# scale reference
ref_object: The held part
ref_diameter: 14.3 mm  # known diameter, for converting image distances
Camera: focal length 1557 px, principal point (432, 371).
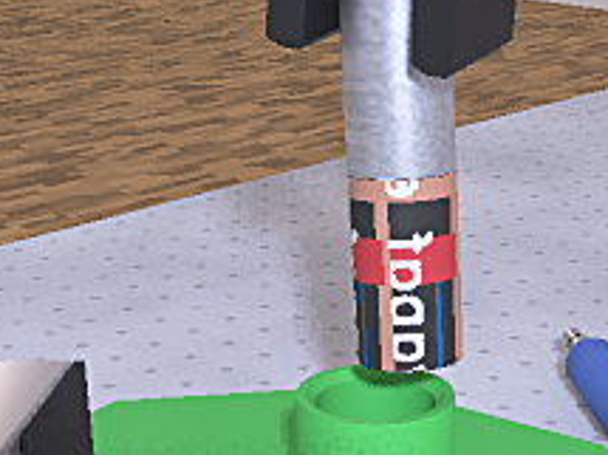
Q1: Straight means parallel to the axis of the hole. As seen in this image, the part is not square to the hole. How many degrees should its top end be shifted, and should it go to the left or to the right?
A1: 3 degrees, to the right
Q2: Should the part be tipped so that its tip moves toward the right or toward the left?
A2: Its tip should move toward the left.
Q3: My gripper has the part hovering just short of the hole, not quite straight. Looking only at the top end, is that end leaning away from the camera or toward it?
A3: Away from the camera.
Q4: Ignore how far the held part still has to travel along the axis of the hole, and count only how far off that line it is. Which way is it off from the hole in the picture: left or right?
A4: Right
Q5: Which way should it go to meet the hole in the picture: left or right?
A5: Left
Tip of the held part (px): (410, 359)
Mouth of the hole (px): (375, 392)
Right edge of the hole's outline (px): (435, 393)
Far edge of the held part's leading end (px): (410, 346)
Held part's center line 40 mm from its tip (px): (397, 58)
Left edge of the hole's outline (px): (314, 392)
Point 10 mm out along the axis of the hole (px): (375, 323)
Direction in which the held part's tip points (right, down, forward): [0.04, 0.96, 0.26]
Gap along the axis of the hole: 4.4 mm
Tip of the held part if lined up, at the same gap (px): (375, 362)
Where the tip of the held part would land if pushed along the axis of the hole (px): (410, 390)
